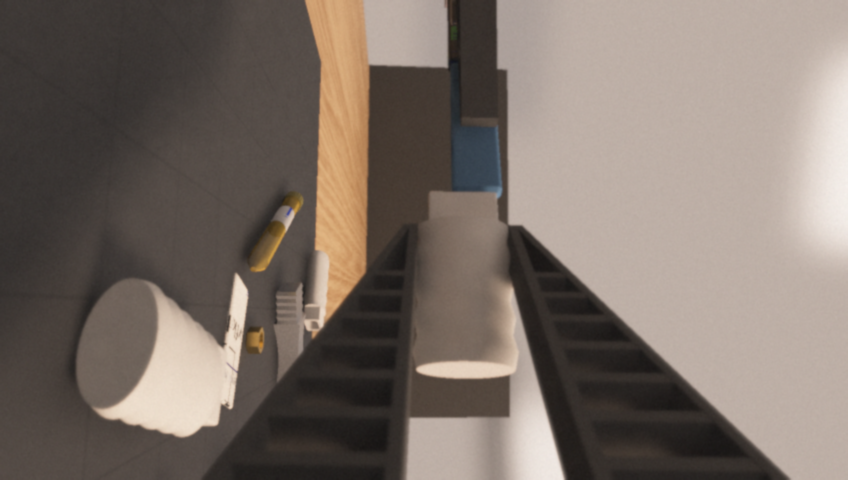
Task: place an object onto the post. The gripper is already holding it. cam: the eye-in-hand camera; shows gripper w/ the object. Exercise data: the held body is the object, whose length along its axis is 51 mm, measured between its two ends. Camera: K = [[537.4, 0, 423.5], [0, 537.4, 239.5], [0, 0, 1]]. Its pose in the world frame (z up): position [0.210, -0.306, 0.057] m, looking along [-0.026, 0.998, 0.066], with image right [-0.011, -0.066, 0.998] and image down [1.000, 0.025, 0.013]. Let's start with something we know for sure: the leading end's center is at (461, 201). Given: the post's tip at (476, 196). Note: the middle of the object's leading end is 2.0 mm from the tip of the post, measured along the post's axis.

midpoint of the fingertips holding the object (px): (462, 242)
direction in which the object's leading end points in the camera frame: [0.01, -0.86, 0.51]
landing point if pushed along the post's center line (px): (461, 196)
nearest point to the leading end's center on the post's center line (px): (476, 201)
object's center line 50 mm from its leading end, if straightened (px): (465, 368)

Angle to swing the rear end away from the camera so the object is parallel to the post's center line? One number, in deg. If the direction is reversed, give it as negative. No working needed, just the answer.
0

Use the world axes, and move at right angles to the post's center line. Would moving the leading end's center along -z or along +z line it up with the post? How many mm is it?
+z, 4.5 mm

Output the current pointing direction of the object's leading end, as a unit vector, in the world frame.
[-0.88, 0.48, 0.04]

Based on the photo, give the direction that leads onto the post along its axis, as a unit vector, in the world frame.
[-0.88, 0.48, 0.04]

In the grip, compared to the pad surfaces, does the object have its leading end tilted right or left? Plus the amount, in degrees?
0 deg

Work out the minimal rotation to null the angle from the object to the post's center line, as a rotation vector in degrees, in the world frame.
[0, 0, 0]
